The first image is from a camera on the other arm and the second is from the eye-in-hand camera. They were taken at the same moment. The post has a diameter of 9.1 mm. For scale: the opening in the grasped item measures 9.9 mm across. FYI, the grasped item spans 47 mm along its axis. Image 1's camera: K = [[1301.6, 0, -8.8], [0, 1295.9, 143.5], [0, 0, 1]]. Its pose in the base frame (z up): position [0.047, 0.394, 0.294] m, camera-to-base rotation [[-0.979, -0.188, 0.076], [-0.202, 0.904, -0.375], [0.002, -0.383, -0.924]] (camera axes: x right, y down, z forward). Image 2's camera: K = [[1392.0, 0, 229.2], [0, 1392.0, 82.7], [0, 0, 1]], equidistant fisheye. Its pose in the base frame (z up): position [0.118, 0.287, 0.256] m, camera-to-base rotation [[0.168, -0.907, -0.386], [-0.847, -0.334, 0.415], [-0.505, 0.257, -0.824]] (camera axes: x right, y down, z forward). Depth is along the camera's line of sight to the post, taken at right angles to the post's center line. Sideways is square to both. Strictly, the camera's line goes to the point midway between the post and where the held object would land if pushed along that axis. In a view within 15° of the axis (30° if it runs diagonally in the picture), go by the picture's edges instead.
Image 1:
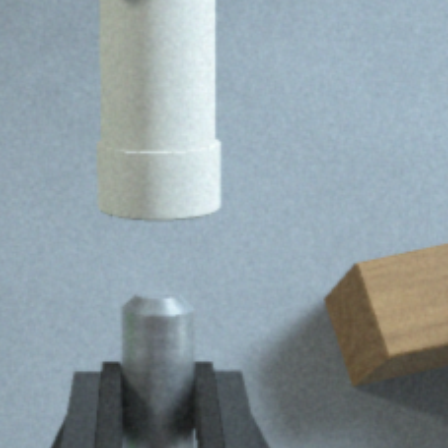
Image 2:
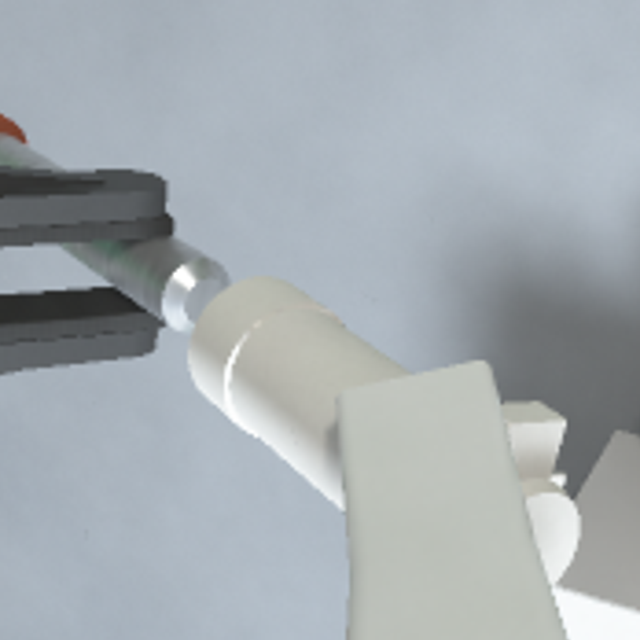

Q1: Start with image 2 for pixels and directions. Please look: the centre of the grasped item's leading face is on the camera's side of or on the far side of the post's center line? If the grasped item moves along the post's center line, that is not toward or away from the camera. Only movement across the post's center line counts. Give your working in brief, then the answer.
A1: Image 2: leading end at (250, 341), post at (205, 301)
Image 1: leading end at (158, 208), post at (157, 294)
Let g be the gap along the axis, d the offset away from image 2's camera, and s the offset downward in image 2
s ≈ 0.9 mm
In image 2 it looks 6.3 mm out along the axis: 0.64 g + 0.77 d = 6.3
In image 1 it looks 10.7 mm out along the axis: 0.98 g + 0.15 d - 0.1 s = 10.7
Solving: g = 11.2 mm, d = -1.1 mm
So: camera's side
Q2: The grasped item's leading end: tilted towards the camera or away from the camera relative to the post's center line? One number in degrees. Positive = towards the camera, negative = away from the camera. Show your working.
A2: If it were straight, the grasped item would be seen about 42° from end-on
It's seen about 38° from end-on
Its rear end leans 42 - 38 = 4° towards the camera, so its leading end points away from the camera
So: -4
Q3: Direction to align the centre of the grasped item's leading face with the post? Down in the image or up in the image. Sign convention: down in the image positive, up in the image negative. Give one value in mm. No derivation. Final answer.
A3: -0.9
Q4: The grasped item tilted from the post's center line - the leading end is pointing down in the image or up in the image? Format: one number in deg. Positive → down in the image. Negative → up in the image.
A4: -3
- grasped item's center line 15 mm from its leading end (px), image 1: (157, 88)
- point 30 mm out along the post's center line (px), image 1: (156, 56)
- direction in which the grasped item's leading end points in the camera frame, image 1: [0.03, 0.99, 0.16]
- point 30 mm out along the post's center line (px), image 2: (372, 408)
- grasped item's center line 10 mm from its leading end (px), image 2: (298, 378)
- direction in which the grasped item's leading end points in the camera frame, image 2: [-0.47, -0.23, 0.85]
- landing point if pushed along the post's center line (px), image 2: (194, 304)
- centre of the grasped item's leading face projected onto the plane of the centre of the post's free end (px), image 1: (158, 296)
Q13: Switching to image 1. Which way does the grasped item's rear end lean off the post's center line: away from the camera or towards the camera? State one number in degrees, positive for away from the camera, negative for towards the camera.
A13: -6
